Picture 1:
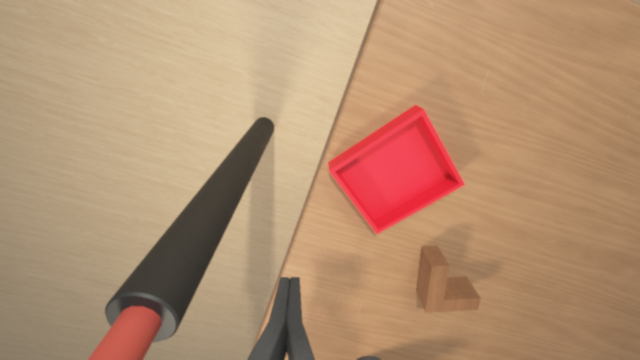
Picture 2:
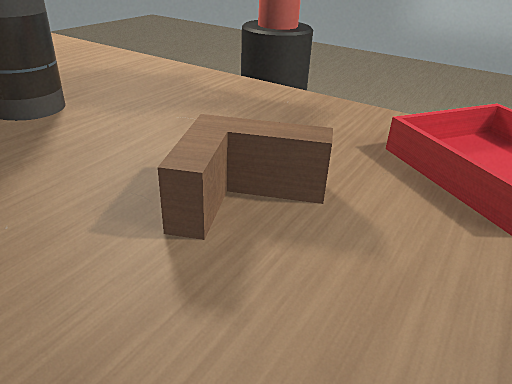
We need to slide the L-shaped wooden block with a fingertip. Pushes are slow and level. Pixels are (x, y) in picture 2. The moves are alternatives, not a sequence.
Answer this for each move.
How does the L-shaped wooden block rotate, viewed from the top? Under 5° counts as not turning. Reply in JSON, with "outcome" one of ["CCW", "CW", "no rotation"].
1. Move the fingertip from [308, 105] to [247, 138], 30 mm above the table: {"outcome": "no rotation"}
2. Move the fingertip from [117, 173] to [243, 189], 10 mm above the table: {"outcome": "CCW"}
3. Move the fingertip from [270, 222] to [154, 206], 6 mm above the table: {"outcome": "CW"}
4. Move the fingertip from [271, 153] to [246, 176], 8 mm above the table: {"outcome": "no rotation"}
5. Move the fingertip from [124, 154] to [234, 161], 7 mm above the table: {"outcome": "CW"}
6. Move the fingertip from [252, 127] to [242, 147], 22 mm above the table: {"outcome": "no rotation"}
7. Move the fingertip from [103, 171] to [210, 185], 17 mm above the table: {"outcome": "CCW"}
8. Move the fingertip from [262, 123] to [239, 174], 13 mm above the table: {"outcome": "no rotation"}
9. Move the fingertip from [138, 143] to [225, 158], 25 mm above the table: {"outcome": "CCW"}
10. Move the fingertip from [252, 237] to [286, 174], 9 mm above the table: {"outcome": "CCW"}
